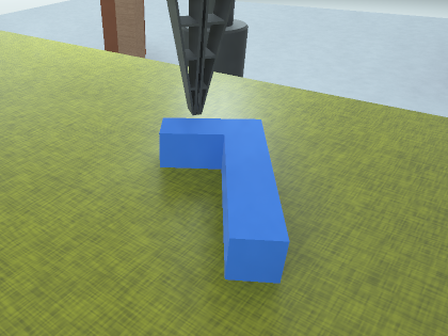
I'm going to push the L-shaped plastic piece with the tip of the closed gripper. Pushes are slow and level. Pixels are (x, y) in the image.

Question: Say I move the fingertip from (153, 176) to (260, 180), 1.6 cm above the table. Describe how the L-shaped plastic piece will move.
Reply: It slides, and turns counterclockwise by about 20° (seen from above).
